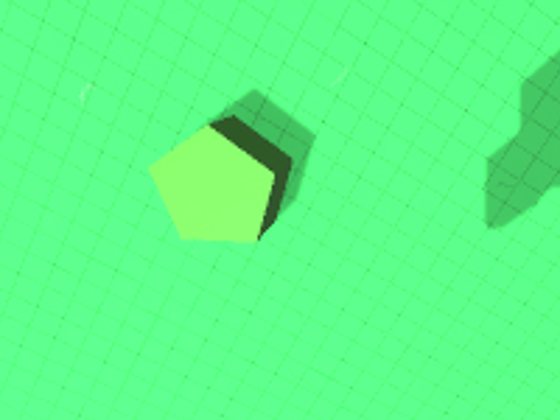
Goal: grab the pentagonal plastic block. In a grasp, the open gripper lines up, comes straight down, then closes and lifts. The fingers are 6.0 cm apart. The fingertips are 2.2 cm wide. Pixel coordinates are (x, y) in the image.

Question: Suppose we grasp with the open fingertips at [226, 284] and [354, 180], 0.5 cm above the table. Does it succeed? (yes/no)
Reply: no
